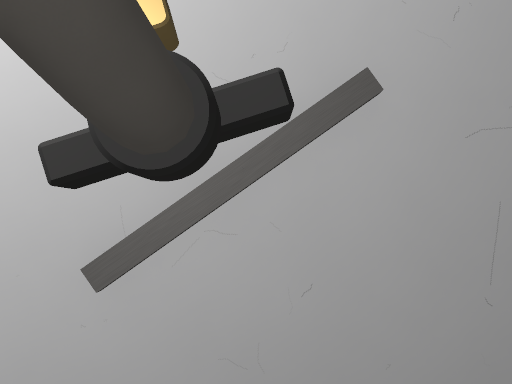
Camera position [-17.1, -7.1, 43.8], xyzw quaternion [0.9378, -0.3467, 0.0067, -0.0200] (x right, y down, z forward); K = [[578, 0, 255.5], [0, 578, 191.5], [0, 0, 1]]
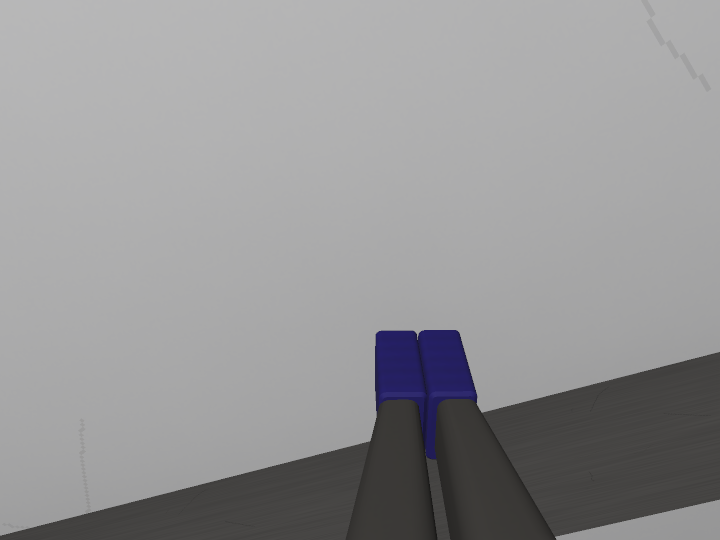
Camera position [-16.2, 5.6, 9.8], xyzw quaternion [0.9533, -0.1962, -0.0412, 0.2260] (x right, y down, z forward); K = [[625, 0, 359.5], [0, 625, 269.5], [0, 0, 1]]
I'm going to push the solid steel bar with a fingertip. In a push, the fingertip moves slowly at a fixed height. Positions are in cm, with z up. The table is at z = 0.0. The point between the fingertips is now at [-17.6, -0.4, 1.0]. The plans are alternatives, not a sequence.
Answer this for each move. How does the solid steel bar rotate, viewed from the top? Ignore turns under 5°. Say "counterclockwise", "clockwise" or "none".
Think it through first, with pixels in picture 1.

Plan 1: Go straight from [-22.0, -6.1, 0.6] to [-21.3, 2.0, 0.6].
Center of mass: [233, 179]
Path: [198, 249] to [135, 160]
Looking along the push, its line passes 5.1 cm left of the center of mass.
Pushing on the left turns it clockwise.
Answer: clockwise

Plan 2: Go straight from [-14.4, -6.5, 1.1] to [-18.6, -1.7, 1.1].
Center of mass: [233, 179]
Path: [279, 187] to [193, 173]
Looking along the push, its line passes 0.1 cm left of the center of mass.
That leaves almost no lever to turn it.
Answer: none

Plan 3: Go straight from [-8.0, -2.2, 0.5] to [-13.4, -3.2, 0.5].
Center of mass: [233, 179]
Path: [305, 88] to [260, 144]
The line of the push goes through the center of mass.
That leaves almost no lever to turn it.
Answer: none
